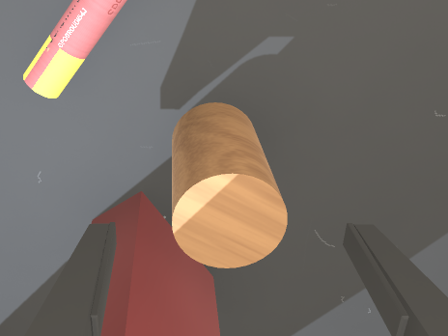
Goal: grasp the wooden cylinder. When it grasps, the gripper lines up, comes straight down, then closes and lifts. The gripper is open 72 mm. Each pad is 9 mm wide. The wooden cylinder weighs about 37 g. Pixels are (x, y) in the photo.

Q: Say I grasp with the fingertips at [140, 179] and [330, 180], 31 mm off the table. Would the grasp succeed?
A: Yes
